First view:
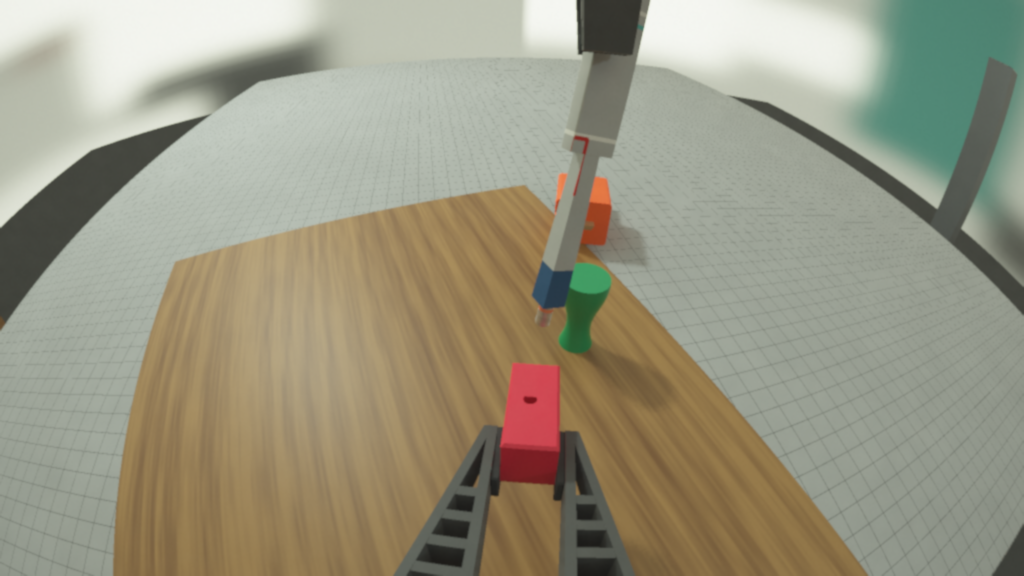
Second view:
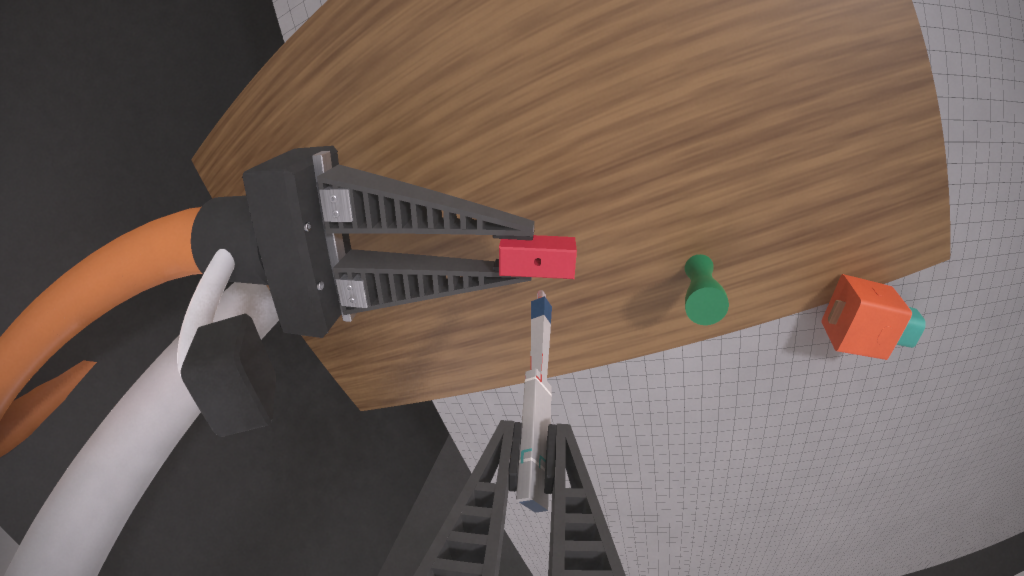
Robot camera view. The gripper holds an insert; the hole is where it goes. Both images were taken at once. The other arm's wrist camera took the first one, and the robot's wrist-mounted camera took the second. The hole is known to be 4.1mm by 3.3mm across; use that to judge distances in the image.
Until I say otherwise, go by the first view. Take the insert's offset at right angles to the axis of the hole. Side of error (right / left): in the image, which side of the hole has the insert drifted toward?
Right
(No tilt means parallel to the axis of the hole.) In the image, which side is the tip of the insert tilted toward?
Left
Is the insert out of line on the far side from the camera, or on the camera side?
On the far side from the camera, 2 mm.
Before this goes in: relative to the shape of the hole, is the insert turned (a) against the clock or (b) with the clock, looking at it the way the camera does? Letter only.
a
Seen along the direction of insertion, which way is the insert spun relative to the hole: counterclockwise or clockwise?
It's spun counterclockwise.
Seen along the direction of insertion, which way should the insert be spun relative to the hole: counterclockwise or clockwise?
It should be spun clockwise.
